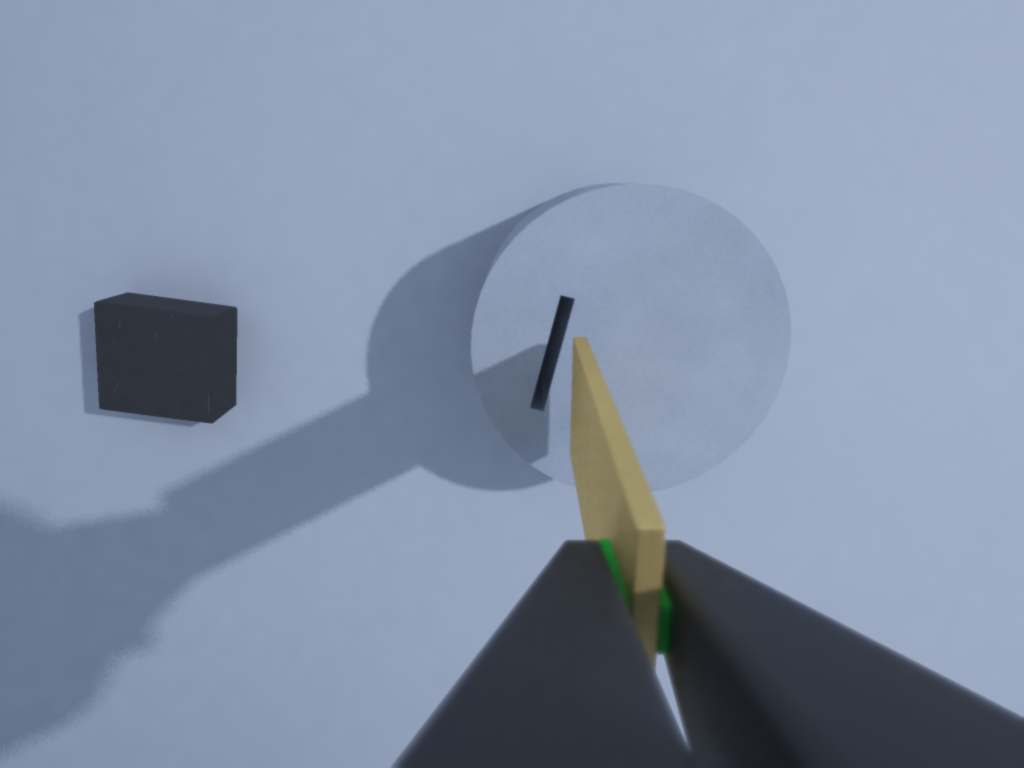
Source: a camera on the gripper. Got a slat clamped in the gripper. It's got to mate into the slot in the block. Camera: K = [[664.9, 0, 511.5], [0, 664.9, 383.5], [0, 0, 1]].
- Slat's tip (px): [577, 396]
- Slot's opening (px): [551, 354]
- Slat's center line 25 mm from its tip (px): [587, 434]
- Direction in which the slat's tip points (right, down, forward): [0.01, -0.29, 0.96]
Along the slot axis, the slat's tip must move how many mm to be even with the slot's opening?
Unclear when looking along the axis: probably 5 to 23 mm. A side view would help.
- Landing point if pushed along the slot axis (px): [574, 385]
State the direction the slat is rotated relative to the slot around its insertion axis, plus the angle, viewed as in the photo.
counterclockwise, 14°
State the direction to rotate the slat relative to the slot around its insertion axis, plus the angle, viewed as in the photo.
clockwise, 14°
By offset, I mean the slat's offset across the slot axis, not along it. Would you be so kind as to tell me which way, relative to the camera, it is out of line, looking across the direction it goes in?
Away from the camera
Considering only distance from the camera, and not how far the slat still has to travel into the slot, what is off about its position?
It is too far from the camera
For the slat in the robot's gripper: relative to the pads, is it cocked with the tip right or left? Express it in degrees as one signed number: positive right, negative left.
1
